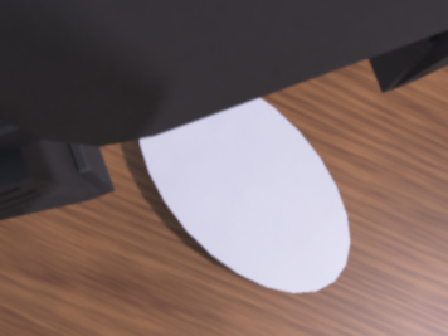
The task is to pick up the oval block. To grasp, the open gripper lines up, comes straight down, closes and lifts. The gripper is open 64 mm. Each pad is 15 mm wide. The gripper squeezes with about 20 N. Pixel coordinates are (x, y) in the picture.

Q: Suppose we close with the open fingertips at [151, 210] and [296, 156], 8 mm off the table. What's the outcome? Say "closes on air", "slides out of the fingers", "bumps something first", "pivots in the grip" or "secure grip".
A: bumps something first
